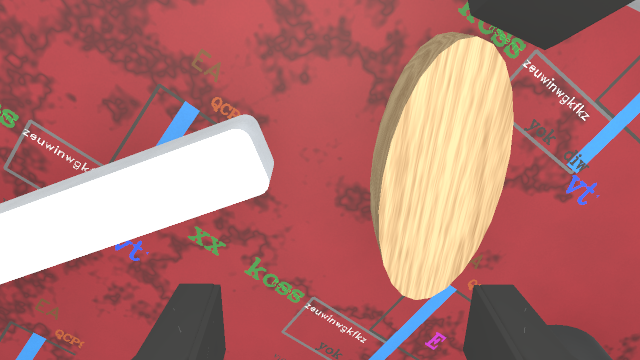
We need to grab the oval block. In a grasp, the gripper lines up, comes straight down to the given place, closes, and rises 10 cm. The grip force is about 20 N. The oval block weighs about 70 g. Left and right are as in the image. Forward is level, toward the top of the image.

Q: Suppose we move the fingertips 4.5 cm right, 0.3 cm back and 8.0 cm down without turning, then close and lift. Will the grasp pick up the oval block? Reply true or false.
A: true

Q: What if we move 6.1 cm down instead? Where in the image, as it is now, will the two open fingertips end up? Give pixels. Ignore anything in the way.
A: (251, 220) and (419, 221)

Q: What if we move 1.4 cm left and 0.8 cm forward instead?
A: (171, 293) and (422, 293)
